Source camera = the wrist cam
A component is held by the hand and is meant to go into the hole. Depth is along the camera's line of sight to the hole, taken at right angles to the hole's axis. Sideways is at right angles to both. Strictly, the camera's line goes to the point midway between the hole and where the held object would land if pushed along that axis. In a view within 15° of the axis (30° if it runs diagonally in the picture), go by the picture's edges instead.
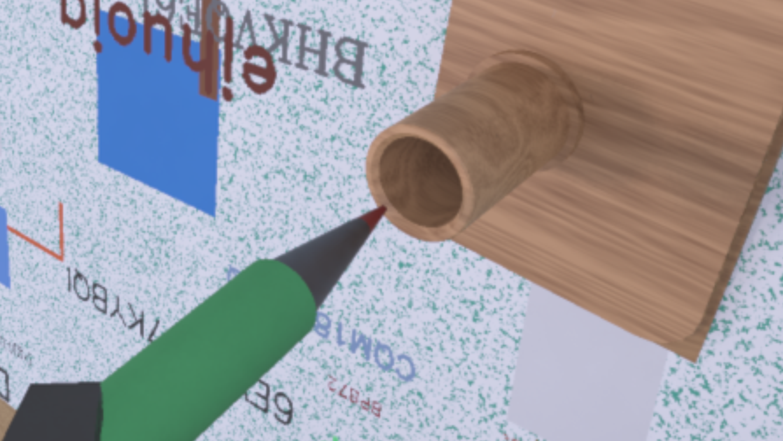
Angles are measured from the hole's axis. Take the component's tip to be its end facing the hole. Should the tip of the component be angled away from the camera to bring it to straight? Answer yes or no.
no

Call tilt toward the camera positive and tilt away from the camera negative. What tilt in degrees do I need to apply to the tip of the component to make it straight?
+2°

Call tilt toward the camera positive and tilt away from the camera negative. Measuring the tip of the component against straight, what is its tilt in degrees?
-2°

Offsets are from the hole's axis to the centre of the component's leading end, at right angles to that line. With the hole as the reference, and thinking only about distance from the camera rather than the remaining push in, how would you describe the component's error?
Further from the camera than the target

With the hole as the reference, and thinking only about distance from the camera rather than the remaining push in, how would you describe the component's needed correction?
Closer to the camera

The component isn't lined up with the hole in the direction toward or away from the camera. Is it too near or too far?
Too far

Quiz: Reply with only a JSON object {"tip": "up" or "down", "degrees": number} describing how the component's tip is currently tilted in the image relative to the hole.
{"tip": "up", "degrees": 4}

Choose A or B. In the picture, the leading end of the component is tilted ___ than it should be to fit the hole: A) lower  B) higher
B

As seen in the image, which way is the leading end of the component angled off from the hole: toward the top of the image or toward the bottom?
top
